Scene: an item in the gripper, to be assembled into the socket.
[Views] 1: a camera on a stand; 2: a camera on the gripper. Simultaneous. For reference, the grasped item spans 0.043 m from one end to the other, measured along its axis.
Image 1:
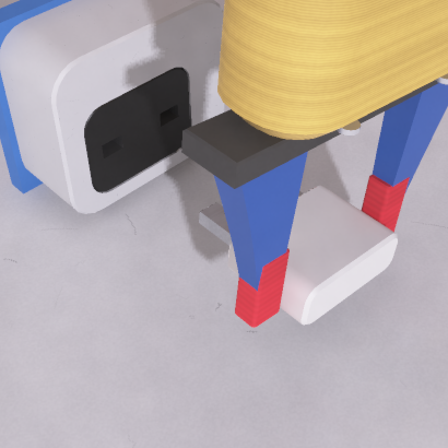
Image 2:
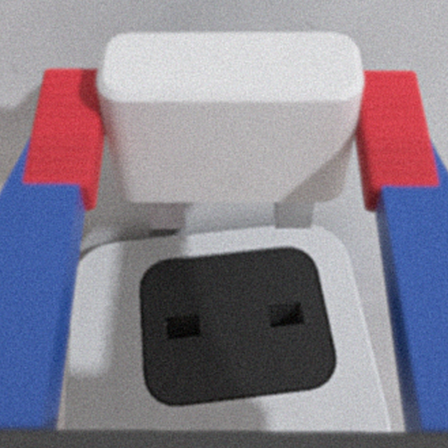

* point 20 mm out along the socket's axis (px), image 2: (235, 276)
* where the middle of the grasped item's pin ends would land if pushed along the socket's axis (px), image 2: (229, 316)
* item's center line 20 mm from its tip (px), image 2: (230, 154)
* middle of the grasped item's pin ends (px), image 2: (230, 220)
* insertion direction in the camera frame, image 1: [-0.70, -0.51, 0.49]
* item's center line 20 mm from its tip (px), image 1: (288, 233)

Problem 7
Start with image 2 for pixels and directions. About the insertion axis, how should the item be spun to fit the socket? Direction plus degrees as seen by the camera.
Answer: CCW 7°

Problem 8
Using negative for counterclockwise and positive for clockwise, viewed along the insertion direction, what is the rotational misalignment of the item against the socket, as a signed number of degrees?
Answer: +7°

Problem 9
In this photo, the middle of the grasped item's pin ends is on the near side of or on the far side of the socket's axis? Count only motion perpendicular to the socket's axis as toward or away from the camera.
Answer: far side

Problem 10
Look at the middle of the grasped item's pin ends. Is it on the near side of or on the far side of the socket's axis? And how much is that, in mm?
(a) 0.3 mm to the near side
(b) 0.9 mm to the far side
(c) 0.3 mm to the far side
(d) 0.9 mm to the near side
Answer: b
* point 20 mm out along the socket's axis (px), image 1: (185, 161)
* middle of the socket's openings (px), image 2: (234, 320)
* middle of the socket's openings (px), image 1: (141, 130)
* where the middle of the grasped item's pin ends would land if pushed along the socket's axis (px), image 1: (144, 131)

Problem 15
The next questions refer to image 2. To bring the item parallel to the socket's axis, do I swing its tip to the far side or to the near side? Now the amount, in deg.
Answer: 0°

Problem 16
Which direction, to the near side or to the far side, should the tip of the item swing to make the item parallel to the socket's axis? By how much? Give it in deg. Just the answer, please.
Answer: 0°
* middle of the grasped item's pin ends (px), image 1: (235, 195)

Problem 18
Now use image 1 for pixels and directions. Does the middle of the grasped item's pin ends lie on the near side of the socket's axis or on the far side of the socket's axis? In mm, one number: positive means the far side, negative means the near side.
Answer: +1.4
